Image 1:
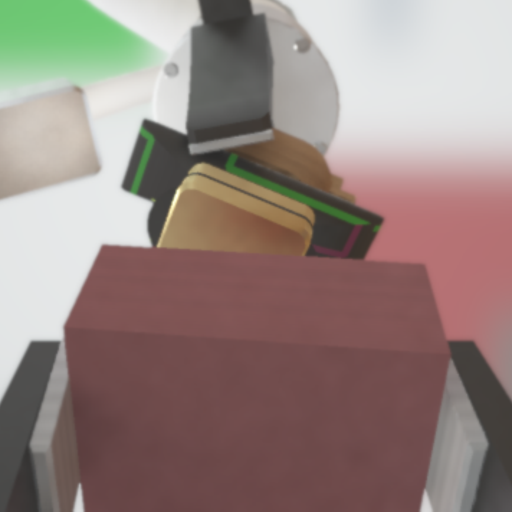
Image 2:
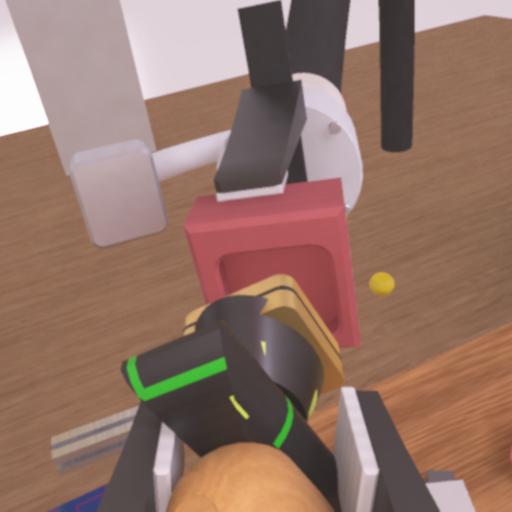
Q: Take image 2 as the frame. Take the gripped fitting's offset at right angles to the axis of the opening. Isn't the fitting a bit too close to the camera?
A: Yes

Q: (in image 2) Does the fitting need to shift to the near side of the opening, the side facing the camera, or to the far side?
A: far

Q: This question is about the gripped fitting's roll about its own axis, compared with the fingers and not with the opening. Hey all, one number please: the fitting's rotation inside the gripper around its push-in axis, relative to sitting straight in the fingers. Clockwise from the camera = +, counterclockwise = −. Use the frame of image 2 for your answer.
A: -32°

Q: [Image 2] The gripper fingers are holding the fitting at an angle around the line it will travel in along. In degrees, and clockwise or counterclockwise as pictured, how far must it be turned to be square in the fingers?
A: 32 degrees, clockwise

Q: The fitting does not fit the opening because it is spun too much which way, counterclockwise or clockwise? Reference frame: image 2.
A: counterclockwise

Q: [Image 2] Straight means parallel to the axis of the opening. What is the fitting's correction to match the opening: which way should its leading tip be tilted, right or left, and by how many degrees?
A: Right, 6 degrees

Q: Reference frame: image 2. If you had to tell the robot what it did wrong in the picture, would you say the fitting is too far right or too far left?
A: I'd say it's too far left.

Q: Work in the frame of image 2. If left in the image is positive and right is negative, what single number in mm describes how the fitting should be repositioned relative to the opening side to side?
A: -2.7 mm

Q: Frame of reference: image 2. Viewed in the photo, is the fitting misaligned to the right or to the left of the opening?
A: Left

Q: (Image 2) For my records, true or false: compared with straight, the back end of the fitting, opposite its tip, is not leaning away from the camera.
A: False

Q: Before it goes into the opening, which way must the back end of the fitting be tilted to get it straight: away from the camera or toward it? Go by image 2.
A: The back end must be tilted 4° toward the camera.

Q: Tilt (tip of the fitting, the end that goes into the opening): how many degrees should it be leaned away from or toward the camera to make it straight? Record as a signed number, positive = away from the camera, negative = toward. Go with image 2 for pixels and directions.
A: 4°
